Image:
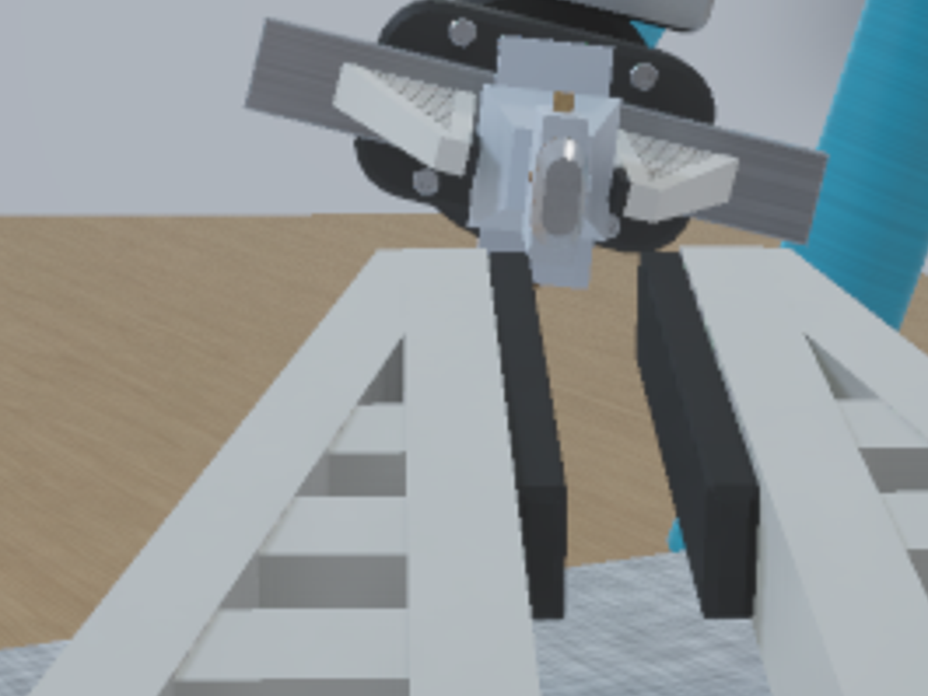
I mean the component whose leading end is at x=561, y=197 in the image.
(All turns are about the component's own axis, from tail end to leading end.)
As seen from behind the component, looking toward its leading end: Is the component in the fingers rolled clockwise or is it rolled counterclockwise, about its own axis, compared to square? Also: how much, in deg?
7.7° clockwise
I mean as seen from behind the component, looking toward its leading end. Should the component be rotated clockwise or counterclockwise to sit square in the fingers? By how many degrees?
7.7° counterclockwise
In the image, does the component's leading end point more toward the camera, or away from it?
Toward
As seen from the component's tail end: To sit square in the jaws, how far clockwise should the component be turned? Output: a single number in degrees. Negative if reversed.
-7.7
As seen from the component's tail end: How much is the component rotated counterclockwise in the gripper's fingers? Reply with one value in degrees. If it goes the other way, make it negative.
-7.7
